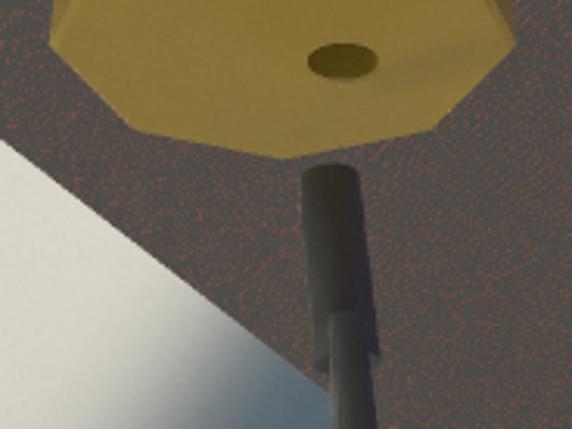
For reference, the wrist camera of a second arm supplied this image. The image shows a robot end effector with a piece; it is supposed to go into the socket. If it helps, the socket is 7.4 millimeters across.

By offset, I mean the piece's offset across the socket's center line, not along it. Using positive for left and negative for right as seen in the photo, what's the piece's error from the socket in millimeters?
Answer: +2 mm
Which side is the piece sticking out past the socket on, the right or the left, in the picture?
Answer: left
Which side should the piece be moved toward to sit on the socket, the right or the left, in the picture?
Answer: right
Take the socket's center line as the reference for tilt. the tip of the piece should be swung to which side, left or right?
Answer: right
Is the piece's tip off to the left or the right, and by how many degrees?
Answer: The left, 4.3°
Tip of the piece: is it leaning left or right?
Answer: Left.
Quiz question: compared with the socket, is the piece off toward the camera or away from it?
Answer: Away from it
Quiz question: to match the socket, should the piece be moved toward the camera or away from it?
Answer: Toward it
